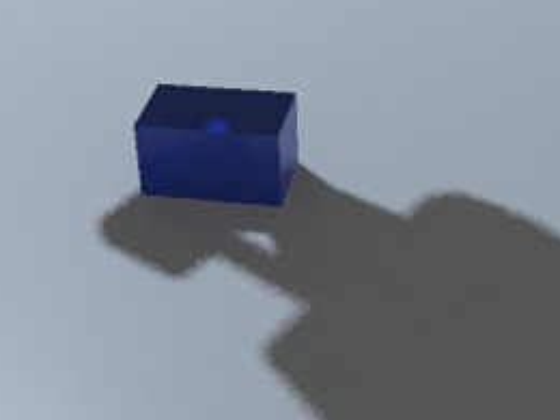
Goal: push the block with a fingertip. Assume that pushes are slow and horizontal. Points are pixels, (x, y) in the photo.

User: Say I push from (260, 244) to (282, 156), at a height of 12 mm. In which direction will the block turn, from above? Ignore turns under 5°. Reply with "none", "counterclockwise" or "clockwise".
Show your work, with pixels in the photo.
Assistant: In the photo, it goes mostly up.
The center of mass is at (218, 143). Projected to the push's height, it's at (219, 153).
The push's line passes right of the center of mass.
Pushing up, right of the center of mass, turns it counterclockwise.
Answer: counterclockwise
